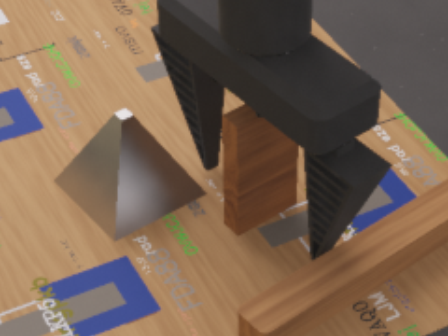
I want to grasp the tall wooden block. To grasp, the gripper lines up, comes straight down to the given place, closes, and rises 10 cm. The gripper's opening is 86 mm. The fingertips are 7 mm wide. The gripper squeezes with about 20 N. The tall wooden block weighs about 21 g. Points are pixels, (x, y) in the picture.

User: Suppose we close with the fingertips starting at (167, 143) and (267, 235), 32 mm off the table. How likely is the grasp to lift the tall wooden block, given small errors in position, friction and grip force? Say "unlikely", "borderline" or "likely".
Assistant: borderline
